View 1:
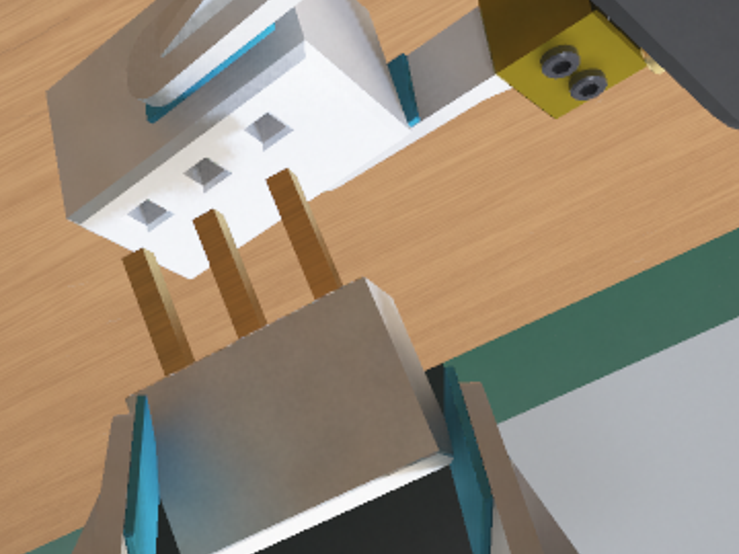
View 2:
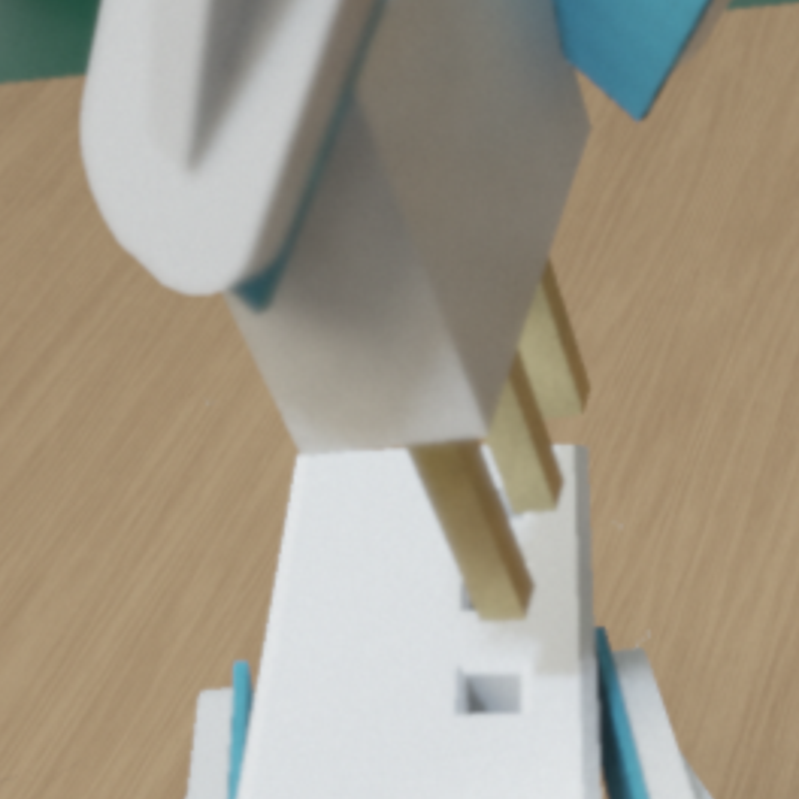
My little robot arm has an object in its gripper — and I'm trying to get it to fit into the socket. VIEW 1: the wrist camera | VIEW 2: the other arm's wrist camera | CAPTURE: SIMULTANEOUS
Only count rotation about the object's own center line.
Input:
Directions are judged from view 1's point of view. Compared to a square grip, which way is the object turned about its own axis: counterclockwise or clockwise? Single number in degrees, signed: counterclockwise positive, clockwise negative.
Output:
21

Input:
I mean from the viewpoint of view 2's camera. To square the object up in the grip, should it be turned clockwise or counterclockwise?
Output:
clockwise

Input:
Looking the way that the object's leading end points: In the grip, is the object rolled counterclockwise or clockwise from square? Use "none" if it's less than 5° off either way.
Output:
counterclockwise
